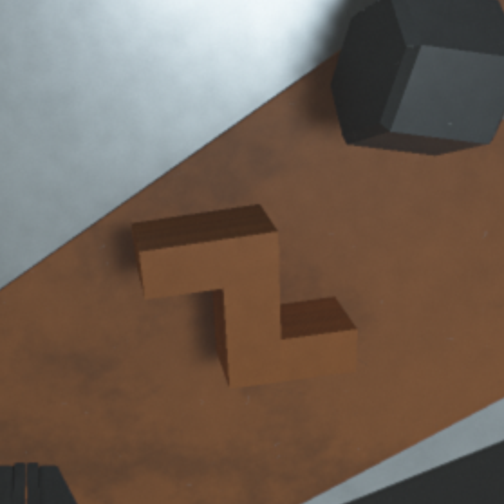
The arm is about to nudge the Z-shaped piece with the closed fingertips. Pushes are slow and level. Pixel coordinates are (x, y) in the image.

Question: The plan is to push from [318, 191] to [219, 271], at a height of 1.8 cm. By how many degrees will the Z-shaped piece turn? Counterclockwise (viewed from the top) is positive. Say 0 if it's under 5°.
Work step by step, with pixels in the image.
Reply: In the image, it goes mostly left.
The center of mass is at [244, 297]. Projected to the push's height, it's at [247, 304].
The push's line passes above the center of mass.
Pushing left, above the center of mass, turns it counterclockwise.
Answer: 34
